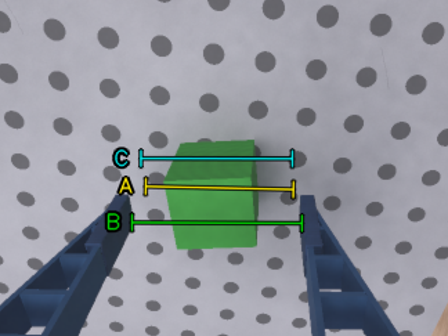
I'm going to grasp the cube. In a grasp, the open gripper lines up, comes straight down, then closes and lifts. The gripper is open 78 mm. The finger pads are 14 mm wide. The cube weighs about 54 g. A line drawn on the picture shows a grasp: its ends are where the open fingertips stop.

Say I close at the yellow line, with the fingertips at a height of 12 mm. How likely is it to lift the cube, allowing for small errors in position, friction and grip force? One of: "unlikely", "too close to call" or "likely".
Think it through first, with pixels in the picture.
Open fingertips: (145, 186) and (293, 189)
Way in: clear.
The fingers overlap it by 27 mm from their tips.
Width at the pads: 40 mm
Once gripped, the pads press on it head-on.
Weight: about 54 g
Center of mass: (217, 192), 2 mm horizontally from the middle of where it's gripped
The pads can hold that.
Answer: likely
